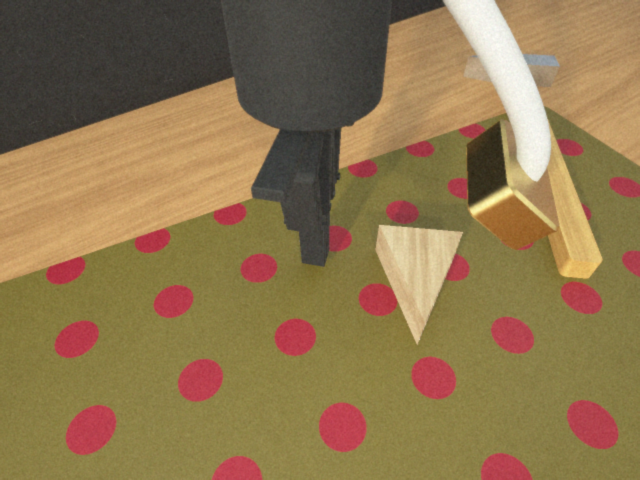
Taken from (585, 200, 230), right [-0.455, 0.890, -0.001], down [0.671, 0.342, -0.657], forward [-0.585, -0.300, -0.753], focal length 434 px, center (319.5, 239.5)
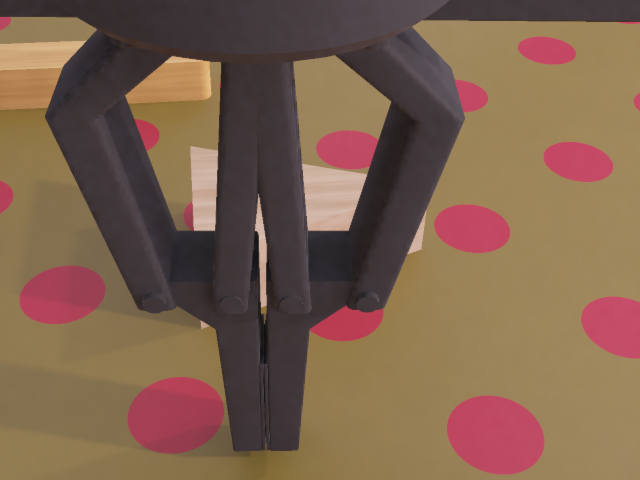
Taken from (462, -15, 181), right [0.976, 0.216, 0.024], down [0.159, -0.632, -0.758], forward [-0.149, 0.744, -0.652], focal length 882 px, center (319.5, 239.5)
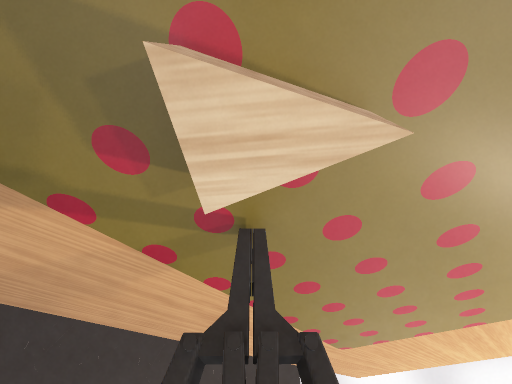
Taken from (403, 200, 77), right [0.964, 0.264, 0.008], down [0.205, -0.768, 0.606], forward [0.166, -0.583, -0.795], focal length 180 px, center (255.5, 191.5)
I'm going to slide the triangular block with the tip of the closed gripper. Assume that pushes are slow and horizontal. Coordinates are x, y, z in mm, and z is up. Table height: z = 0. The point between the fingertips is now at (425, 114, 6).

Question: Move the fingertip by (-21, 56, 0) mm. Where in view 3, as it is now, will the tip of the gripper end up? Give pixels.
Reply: (237, 144)

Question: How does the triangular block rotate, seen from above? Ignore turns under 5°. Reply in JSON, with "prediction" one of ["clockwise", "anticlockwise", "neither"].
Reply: {"prediction": "clockwise"}
